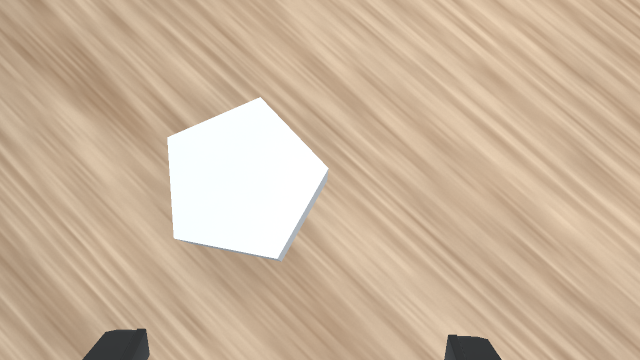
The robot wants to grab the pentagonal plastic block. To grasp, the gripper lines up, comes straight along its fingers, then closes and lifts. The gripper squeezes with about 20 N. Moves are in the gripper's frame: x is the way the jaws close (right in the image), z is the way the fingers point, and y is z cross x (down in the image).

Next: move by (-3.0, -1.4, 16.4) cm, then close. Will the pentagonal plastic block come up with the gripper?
No.

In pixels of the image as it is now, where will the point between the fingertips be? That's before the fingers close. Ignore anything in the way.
(255, 104)
